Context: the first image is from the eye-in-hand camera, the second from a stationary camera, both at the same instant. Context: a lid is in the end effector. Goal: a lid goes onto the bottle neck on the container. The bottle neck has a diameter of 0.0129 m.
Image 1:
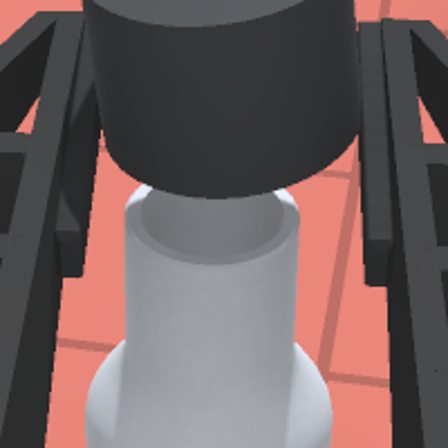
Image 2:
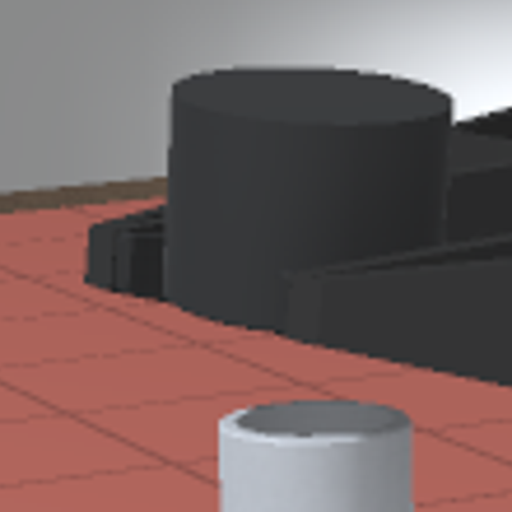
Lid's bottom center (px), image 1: (232, 122)
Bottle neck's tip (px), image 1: (212, 212)
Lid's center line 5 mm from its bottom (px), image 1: (225, 63)
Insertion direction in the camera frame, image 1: [-0.01, 0.86, 0.50]
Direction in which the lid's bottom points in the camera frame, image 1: [0.11, 0.85, 0.51]
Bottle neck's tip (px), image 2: (314, 419)
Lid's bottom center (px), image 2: (300, 298)
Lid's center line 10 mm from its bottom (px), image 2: (309, 151)
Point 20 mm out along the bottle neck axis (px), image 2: (307, 119)
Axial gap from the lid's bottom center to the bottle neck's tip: 8.0 mm
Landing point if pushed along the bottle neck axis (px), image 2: (303, 415)
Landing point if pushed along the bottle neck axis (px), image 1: (230, 213)

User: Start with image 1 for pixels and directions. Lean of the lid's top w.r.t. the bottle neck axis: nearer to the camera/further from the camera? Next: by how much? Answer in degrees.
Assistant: Nearer, 1°

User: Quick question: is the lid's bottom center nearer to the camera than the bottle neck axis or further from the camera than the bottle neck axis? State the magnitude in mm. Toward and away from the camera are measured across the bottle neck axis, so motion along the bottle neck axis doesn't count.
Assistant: 0.0 mm

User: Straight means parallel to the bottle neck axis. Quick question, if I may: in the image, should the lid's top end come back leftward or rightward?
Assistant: It should come back 7° rightward.

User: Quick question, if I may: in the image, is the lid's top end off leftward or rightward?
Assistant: It is off 7° leftward.

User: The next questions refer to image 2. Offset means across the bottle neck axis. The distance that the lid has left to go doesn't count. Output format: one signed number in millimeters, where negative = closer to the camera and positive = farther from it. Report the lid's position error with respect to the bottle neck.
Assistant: 1.1

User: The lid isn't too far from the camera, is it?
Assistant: Yes, it is.
